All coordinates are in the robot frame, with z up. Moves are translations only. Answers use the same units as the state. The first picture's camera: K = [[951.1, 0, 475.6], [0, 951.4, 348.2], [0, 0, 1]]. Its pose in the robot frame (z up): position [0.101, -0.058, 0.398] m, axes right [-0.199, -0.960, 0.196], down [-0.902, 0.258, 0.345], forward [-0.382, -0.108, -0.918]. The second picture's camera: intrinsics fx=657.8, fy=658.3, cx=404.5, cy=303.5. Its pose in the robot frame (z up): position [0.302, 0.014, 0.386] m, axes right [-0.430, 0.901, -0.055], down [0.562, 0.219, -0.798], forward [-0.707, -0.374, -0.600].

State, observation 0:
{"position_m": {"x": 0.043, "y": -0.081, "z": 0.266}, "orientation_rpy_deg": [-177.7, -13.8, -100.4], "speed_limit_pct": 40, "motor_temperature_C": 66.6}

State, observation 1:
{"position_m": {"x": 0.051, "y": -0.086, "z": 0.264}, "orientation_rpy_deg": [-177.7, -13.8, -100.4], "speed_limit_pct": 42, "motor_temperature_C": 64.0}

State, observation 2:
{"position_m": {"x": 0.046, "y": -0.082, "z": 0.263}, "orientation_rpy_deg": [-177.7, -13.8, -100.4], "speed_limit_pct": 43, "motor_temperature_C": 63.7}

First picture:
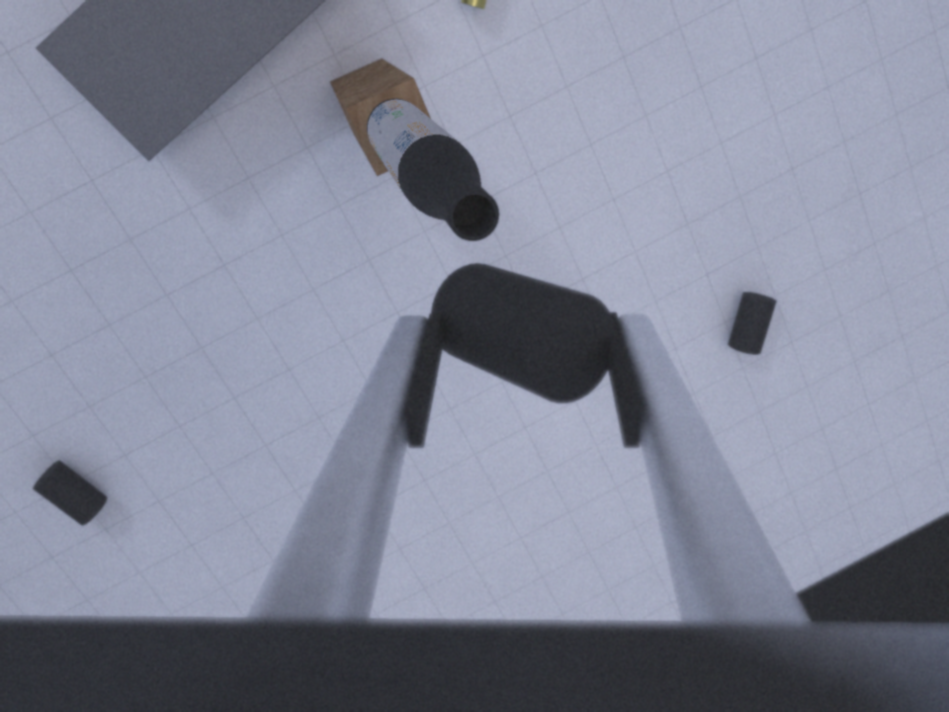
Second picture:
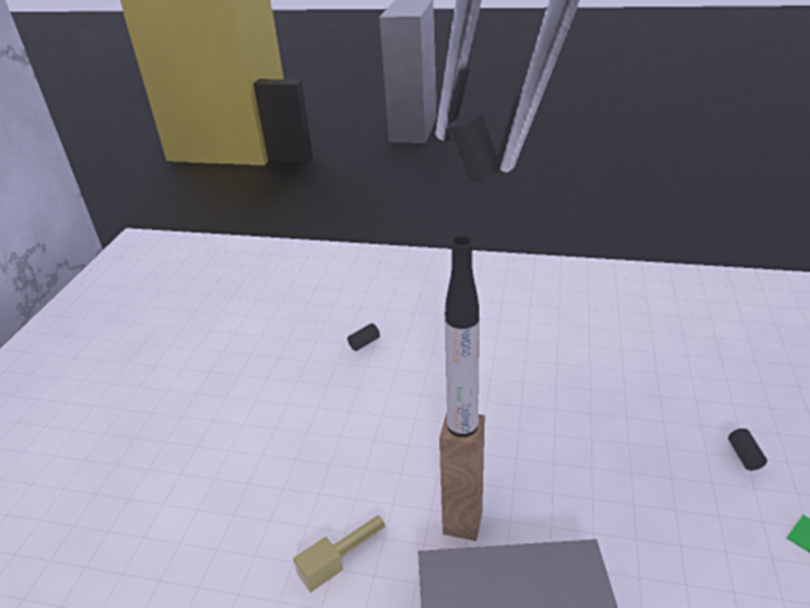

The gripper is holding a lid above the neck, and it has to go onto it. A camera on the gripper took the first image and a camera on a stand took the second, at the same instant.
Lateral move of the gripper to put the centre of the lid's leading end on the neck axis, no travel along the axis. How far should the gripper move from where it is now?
{"x": 0.007, "y": -0.008, "z": 0.000}
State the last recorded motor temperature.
63.7 C
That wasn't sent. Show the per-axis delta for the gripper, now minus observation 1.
{"x": -0.005, "y": 0.004, "z": -0.001}
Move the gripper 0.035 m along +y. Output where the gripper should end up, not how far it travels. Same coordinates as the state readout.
{"x": 0.046, "y": -0.047, "z": 0.263}
